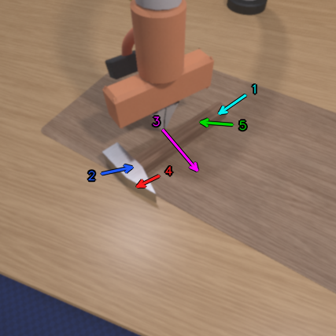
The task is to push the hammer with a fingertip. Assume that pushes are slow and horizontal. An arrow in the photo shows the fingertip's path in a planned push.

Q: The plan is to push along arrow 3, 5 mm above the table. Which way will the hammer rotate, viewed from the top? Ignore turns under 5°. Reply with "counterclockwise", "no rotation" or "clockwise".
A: clockwise
